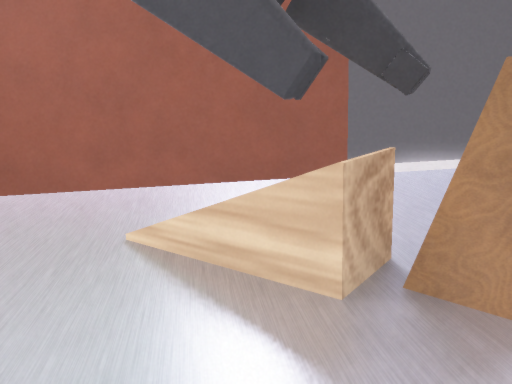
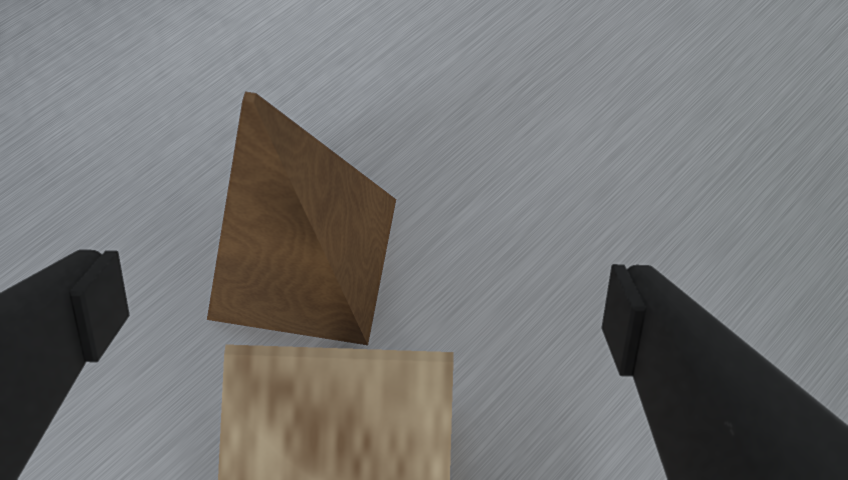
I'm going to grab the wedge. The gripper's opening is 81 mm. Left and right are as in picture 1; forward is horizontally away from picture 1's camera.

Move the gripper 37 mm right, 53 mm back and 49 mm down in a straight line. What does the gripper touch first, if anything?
The pyramid
